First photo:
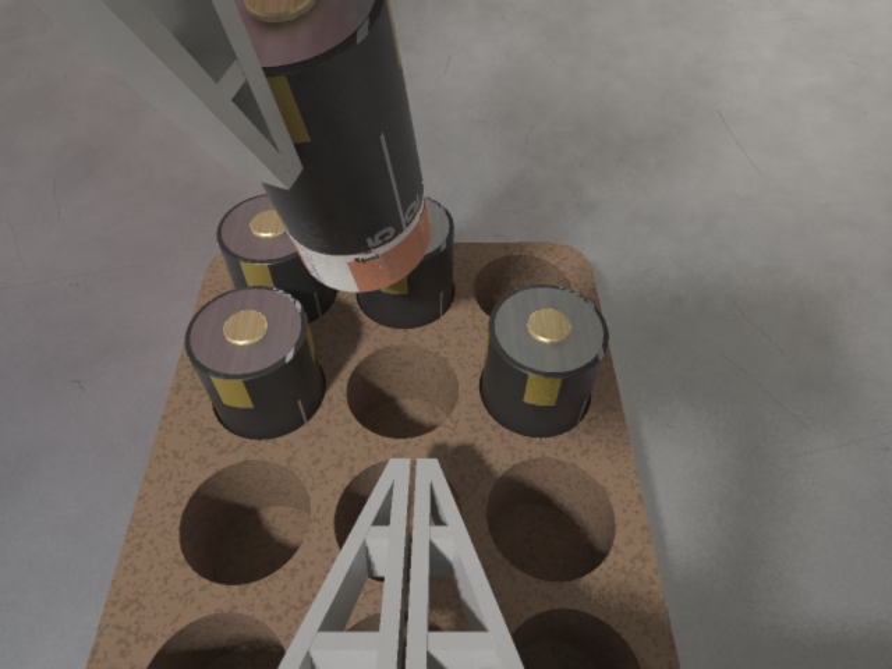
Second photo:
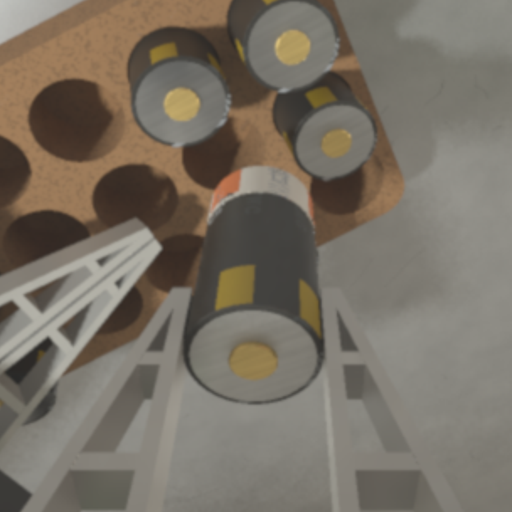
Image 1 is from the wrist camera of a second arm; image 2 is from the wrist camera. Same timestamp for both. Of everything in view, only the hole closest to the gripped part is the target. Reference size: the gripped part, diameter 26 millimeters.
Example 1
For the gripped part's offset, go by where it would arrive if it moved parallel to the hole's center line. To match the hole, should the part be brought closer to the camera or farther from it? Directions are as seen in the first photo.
Closer
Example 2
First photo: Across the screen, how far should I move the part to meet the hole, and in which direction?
4.8 mm to the right
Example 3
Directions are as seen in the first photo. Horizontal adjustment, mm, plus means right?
4.8 mm
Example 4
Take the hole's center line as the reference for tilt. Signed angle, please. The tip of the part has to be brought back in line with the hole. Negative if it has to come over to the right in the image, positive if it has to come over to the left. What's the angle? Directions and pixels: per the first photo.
7°
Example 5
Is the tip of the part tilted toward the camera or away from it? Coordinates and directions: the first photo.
away
